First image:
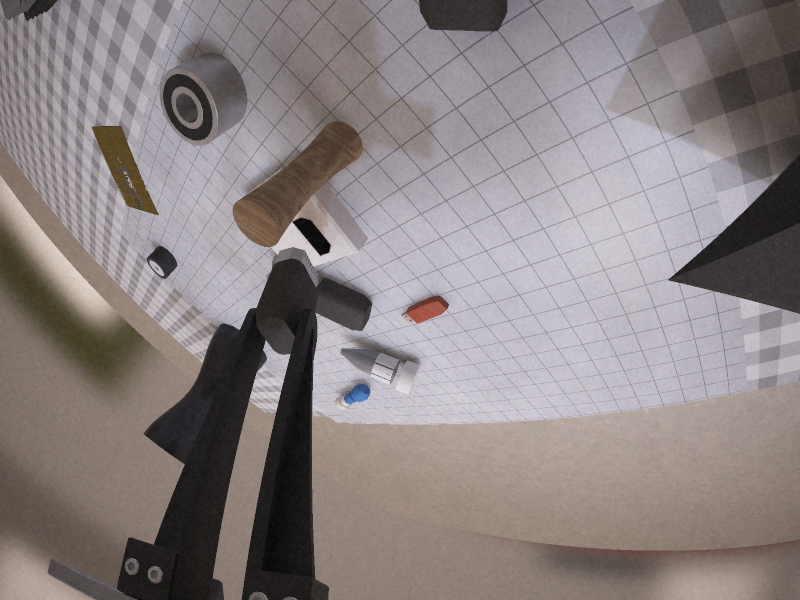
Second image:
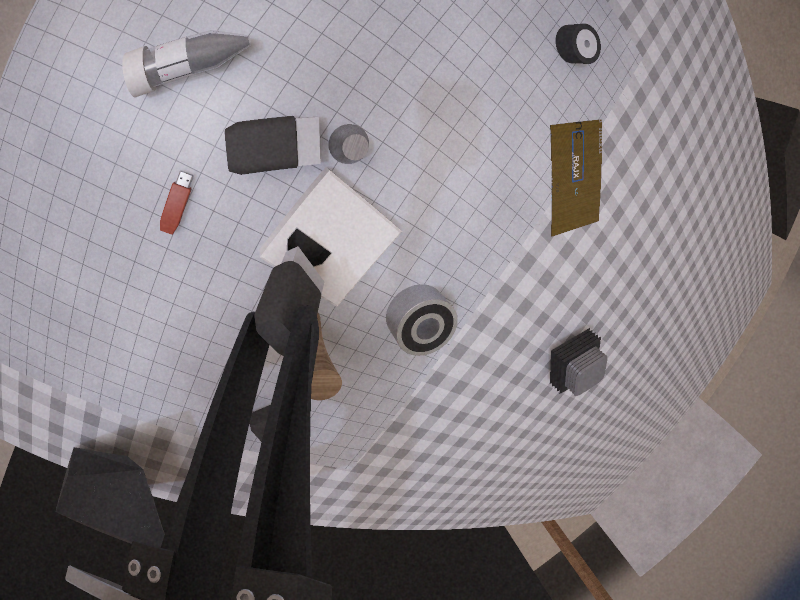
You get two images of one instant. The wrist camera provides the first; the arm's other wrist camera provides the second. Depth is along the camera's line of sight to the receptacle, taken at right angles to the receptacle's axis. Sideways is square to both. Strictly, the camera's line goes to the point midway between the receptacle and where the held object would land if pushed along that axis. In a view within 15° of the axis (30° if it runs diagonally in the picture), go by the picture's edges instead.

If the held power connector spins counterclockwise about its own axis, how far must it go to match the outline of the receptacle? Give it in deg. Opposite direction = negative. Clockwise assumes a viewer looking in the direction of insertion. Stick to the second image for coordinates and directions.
+18
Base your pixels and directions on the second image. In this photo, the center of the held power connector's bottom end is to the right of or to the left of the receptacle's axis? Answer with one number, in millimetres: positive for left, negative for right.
+5.6
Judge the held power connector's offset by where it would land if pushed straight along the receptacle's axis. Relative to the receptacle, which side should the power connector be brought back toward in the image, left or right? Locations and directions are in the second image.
Right
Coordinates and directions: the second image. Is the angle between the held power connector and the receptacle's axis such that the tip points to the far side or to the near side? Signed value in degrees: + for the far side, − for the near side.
-9
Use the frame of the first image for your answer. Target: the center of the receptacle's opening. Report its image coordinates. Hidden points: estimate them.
(313, 235)
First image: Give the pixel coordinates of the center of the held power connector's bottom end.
(301, 266)
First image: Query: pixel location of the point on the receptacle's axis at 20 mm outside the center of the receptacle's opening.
(292, 260)
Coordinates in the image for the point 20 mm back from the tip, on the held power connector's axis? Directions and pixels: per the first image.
(292, 293)
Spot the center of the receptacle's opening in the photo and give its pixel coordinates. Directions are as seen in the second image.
(307, 249)
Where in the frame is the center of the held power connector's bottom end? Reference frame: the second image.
(301, 268)
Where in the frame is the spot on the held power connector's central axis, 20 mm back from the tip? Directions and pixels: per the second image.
(293, 295)
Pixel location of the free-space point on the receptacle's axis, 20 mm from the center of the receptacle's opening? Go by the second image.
(312, 264)
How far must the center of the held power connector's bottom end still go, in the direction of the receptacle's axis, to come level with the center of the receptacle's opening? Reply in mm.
21.4 mm
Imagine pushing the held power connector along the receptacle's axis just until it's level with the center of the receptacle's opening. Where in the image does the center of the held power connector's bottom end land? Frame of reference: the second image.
(296, 252)
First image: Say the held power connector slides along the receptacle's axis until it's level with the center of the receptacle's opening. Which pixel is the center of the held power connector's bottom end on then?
(322, 239)
